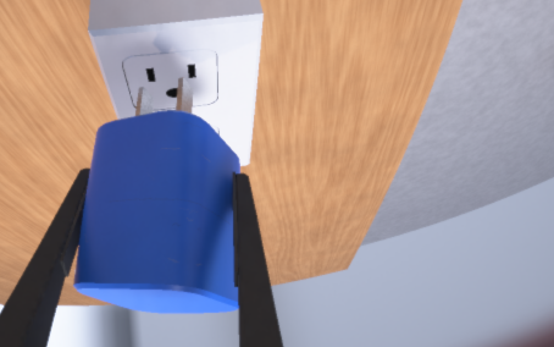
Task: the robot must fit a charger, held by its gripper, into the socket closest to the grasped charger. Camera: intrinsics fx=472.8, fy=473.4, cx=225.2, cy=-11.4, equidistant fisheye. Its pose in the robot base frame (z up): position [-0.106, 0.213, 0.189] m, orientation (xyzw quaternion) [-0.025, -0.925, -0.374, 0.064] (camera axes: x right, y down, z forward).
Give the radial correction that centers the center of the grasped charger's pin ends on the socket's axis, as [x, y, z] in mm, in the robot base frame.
[0.4, 7.4, 0.0]

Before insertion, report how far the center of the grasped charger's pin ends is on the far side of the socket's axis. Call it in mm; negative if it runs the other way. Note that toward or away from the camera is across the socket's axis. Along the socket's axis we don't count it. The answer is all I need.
-7

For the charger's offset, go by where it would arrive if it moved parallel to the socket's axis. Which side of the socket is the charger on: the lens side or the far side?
the lens side

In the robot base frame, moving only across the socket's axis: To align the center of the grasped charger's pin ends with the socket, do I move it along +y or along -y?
+y

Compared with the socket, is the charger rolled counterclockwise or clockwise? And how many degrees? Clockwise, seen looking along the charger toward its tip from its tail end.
counterclockwise, 23 degrees

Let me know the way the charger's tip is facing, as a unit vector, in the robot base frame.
[-0.14, 0.01, -0.99]

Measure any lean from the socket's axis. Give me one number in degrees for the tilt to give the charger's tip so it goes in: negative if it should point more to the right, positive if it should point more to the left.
+8°

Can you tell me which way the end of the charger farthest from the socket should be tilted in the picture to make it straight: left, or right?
Right

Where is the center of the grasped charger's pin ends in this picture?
[174, 96]

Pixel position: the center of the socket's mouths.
[172, 82]

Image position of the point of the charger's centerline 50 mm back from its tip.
[162, 266]

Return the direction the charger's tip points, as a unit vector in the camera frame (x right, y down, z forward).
[0.00, -0.69, 0.73]

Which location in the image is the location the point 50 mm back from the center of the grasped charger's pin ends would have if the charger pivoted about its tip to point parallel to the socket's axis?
[191, 266]

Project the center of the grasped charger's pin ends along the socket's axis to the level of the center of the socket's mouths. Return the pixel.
[172, 68]

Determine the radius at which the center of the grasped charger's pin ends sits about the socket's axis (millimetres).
7 mm
